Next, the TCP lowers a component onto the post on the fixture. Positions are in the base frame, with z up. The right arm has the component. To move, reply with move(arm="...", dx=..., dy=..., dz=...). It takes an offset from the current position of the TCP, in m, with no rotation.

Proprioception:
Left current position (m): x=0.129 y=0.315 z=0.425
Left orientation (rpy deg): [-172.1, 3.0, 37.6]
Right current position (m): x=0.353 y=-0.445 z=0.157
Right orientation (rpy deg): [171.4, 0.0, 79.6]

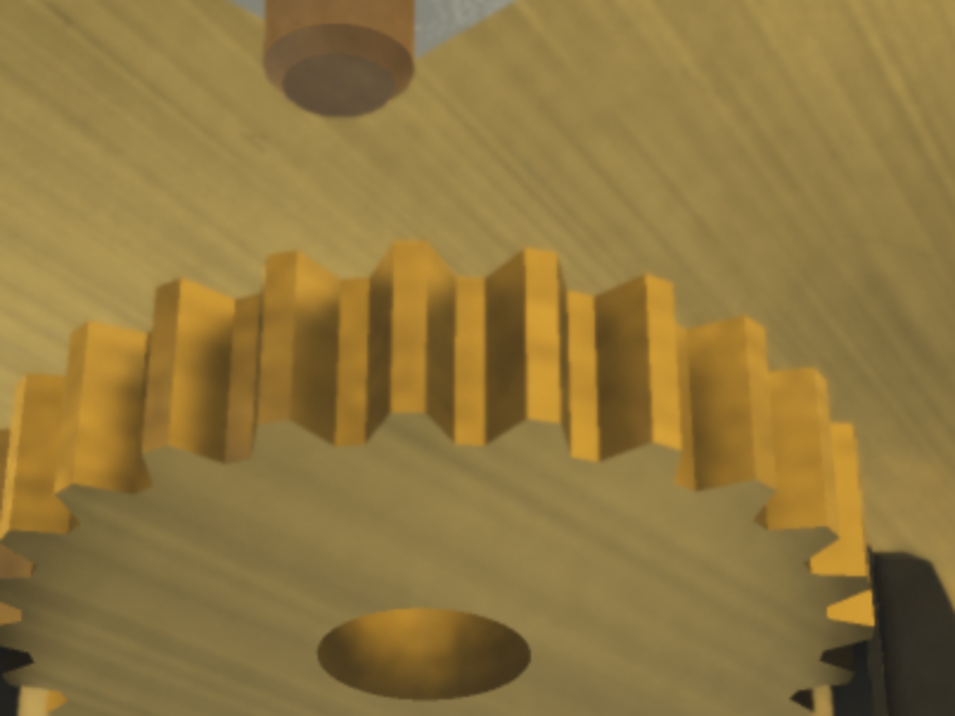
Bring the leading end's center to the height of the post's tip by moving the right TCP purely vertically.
move(arm="right", dx=0.000, dy=0.000, dz=-0.022)
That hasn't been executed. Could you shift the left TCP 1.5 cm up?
move(arm="left", dx=0.000, dy=0.000, dz=0.015)
